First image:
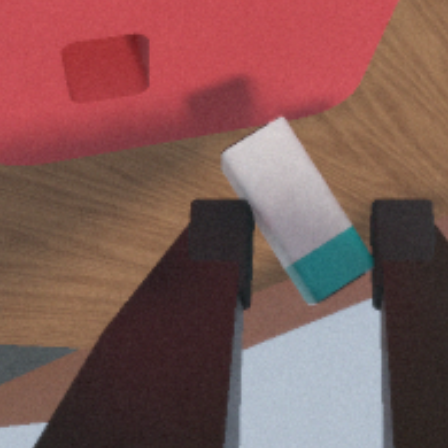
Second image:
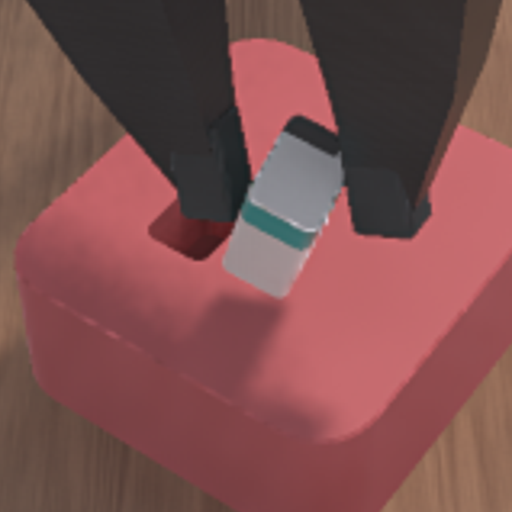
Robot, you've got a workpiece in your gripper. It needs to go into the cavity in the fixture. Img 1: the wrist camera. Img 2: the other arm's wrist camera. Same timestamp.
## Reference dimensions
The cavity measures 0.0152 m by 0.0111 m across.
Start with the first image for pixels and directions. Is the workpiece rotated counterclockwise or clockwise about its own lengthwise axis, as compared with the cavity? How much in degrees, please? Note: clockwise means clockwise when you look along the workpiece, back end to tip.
Counterclockwise, 10 degrees

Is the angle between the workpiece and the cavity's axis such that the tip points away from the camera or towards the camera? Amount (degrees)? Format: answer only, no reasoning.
Towards, 14 degrees

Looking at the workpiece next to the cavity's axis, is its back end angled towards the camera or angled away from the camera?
Away

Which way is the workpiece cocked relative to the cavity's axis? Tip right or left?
Left

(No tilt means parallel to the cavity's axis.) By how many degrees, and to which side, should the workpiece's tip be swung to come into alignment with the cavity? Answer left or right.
17 degrees, right

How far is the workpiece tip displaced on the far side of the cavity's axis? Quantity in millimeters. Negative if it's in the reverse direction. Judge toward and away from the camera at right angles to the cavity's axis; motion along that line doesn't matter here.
8.9

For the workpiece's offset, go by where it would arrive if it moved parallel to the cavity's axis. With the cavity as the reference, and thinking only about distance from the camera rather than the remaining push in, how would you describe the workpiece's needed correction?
Closer to the camera
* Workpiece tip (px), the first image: x=250, y=142
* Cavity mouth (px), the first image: x=107, y=70
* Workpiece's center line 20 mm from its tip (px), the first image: x=324, y=260
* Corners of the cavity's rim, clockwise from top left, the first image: x=59, y=44, x=149, y=31, x=149, y=92, x=70, y=105
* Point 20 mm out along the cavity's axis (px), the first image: x=142, y=206
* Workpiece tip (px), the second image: x=273, y=243
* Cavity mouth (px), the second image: x=202, y=217
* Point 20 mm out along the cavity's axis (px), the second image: x=197, y=121
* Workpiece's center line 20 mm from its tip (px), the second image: x=298, y=185
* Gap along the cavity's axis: 11.1 mm
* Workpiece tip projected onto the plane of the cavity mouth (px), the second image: x=274, y=295
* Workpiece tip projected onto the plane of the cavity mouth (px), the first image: x=230, y=74
